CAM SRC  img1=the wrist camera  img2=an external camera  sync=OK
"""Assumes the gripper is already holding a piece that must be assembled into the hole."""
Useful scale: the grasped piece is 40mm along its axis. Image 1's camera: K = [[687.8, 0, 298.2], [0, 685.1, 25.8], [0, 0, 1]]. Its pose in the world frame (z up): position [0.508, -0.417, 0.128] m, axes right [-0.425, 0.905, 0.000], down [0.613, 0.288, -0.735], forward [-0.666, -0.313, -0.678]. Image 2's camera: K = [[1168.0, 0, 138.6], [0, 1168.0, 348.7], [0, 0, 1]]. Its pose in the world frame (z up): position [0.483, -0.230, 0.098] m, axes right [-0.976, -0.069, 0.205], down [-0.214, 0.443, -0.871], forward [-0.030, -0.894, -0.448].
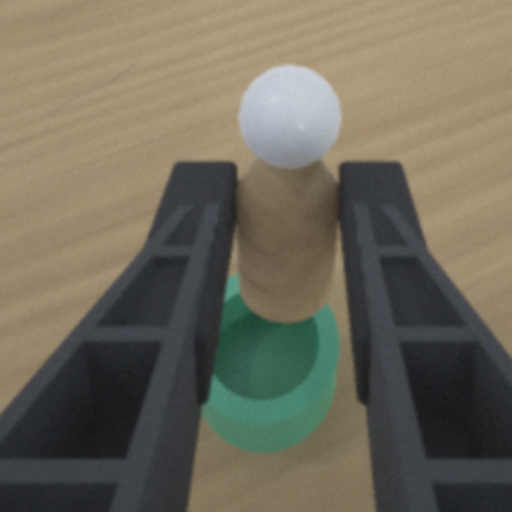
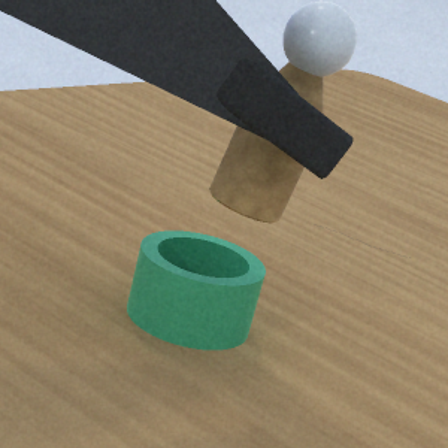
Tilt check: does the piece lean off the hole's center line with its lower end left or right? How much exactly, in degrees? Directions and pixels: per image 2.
Left, 10°

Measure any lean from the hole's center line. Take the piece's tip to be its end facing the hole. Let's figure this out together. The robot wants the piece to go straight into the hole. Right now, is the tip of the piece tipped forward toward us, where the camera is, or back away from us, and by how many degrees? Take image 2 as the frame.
Forward toward us, 4 degrees.

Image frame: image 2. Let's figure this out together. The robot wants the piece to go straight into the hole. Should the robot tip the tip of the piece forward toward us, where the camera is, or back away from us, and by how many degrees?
Back away from us, 4 degrees.

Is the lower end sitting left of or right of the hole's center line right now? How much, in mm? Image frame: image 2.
Right, 5.0 mm

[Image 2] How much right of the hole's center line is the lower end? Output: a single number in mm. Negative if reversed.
+5.0

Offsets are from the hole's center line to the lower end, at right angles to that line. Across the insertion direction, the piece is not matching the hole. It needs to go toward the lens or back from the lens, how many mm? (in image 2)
Back from the lens, 1.6 mm.

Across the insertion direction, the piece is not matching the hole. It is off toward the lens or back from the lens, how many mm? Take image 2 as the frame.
Toward the lens, 1.6 mm.
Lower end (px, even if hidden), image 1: x=285, y=282
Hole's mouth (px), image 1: x=262, y=339
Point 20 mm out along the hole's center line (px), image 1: x=257, y=280
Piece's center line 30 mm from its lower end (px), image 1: x=289, y=135
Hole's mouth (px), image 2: x=203, y=257
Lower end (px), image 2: x=243, y=205
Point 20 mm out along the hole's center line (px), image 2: x=228, y=160
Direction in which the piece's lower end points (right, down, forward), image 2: [-0.37, 0.84, 0.39]
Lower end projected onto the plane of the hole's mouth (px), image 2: x=227, y=266
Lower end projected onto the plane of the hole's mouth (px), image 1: x=286, y=318

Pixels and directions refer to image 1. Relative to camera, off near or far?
Far
